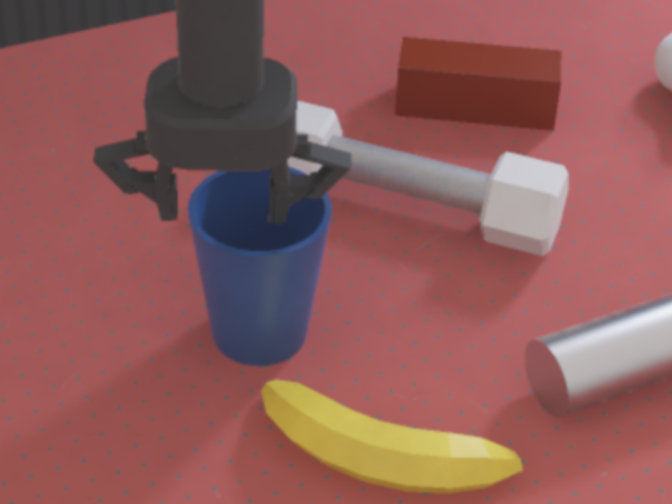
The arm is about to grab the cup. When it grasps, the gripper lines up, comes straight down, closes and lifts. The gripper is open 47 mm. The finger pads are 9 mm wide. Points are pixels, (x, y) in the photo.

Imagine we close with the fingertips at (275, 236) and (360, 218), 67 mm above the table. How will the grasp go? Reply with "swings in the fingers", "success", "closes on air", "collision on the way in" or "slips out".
success
